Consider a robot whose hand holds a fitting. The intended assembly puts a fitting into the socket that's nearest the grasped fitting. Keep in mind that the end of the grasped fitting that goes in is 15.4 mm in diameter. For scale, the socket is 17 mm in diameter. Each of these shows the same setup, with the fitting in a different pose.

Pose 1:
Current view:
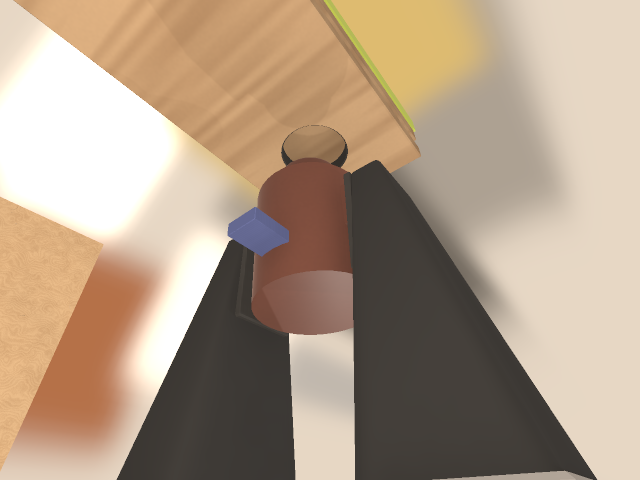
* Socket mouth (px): (314,153)
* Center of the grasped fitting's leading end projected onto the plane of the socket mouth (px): (308,150)

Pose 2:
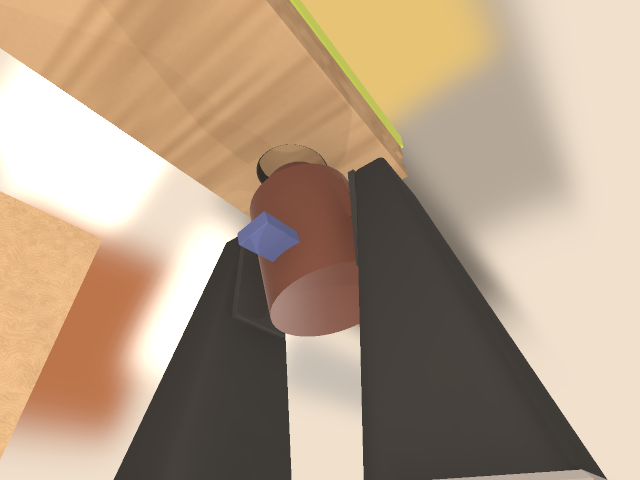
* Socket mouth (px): (292,173)
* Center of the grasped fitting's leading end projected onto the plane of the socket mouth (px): (295,177)

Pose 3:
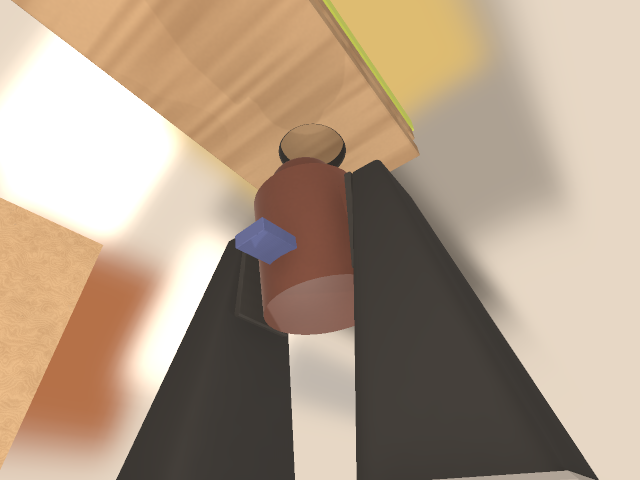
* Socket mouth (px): (312,152)
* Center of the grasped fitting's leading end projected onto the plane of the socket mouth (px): (302,150)
